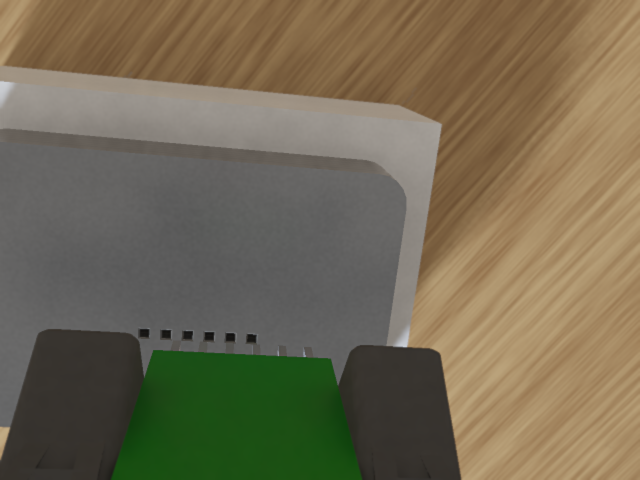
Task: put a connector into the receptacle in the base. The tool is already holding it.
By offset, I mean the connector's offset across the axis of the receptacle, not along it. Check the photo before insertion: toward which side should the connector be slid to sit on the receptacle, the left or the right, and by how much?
The left, 7 mm
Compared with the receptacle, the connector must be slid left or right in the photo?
Left
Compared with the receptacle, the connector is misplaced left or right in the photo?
Right
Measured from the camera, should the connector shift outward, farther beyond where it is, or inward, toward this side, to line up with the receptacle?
Outward
